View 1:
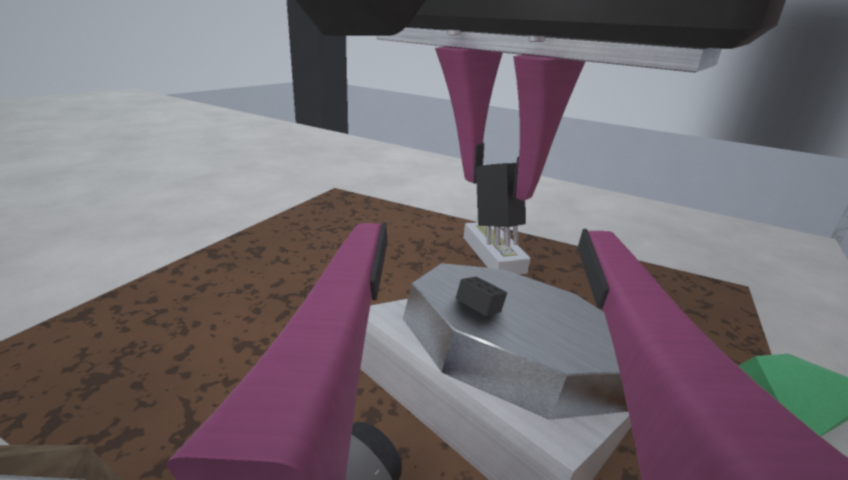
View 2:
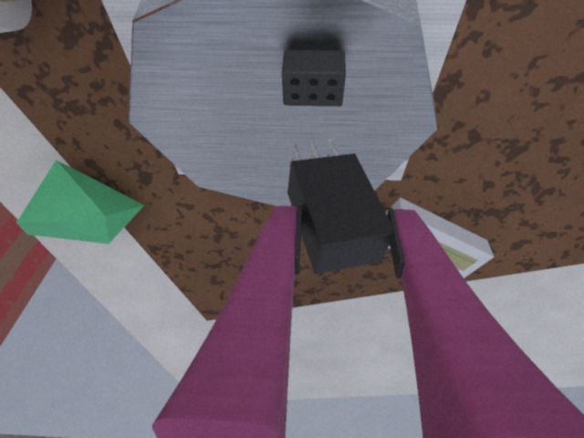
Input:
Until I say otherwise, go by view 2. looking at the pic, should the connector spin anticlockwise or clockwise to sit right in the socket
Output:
anticlockwise
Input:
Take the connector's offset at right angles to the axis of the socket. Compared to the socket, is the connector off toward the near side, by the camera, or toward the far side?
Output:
Toward the far side, 4 mm.
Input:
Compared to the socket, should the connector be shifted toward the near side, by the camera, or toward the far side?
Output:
Toward the near side, 4 mm.
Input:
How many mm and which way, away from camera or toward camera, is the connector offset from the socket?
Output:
4 mm away from the camera.
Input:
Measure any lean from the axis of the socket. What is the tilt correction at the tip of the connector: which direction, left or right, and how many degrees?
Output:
Right, 18°
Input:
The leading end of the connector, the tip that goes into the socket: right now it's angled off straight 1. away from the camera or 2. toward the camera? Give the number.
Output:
1
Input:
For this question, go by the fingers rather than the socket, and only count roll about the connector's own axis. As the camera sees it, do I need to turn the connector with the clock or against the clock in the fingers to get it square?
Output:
against
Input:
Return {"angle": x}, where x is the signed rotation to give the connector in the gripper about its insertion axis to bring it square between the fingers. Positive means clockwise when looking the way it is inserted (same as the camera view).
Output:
{"angle": -6}
